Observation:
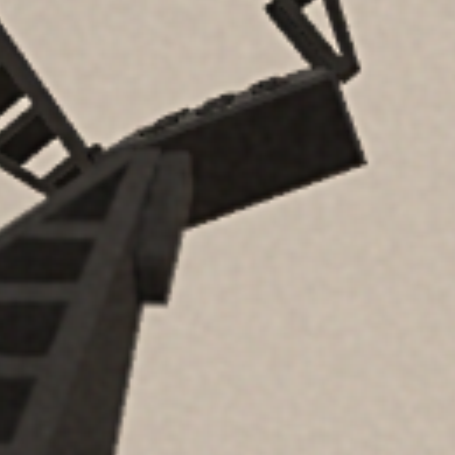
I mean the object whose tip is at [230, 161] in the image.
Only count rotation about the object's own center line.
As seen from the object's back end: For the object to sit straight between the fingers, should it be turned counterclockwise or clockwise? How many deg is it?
Clockwise, 19°
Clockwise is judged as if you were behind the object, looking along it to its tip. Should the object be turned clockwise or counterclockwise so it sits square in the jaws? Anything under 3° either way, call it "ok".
Clockwise
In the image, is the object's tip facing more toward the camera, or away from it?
Toward
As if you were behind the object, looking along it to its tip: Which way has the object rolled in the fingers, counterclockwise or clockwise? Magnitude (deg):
Counterclockwise, 19°
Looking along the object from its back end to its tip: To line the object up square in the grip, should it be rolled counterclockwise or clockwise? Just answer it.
Clockwise
